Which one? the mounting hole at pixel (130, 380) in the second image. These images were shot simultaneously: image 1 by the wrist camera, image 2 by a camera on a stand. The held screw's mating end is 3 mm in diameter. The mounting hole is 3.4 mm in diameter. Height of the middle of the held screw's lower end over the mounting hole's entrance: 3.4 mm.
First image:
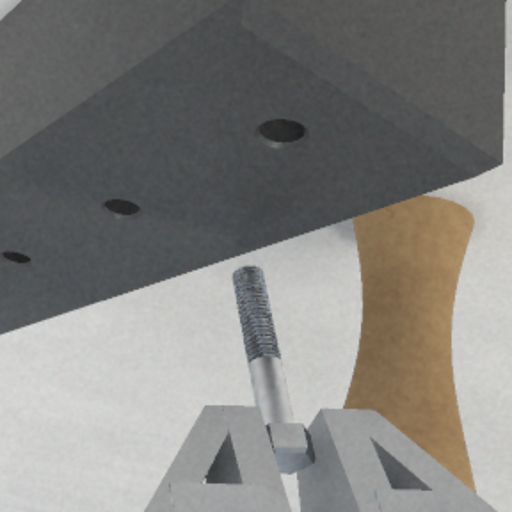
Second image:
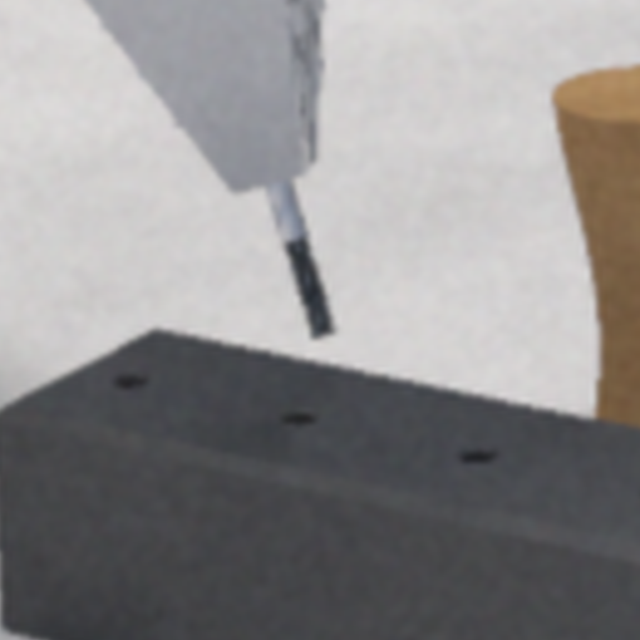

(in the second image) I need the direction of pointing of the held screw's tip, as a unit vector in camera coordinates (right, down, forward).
[0.28, 0.95, 0.12]
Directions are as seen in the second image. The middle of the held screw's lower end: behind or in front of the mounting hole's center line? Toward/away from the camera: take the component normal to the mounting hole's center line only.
Behind
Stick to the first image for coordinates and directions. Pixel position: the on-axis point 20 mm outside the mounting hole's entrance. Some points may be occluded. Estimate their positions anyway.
[250, 379]
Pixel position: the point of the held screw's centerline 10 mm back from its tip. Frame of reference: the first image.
[264, 363]
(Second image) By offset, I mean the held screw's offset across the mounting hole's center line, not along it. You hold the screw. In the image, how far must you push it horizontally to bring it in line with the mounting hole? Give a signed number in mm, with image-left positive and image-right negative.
+19.2 mm
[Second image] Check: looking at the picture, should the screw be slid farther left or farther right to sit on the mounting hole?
Farther left
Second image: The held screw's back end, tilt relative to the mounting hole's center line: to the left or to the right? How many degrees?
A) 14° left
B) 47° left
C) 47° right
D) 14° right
A
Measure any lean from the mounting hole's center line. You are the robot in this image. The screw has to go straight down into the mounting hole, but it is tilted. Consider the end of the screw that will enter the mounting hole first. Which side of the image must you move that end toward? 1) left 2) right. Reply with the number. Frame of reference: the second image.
1
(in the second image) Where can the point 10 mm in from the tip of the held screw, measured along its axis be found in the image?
[295, 239]
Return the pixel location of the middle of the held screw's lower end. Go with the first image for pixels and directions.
[247, 274]
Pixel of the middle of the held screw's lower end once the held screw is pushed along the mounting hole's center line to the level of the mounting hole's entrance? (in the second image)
[326, 368]
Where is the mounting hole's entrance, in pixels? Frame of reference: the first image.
[281, 134]
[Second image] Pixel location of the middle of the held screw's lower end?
[324, 336]
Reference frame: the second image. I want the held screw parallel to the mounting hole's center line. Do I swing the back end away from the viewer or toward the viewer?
Toward
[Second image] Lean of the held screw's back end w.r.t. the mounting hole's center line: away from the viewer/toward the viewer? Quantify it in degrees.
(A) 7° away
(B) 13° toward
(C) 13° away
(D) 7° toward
C
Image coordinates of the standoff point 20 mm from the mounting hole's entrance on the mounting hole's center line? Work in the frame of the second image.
[119, 187]
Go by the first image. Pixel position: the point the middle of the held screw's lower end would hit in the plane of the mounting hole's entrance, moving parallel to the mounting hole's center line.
[251, 242]
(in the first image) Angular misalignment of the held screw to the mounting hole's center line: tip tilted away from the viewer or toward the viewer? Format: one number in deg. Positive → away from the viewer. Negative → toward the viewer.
+13
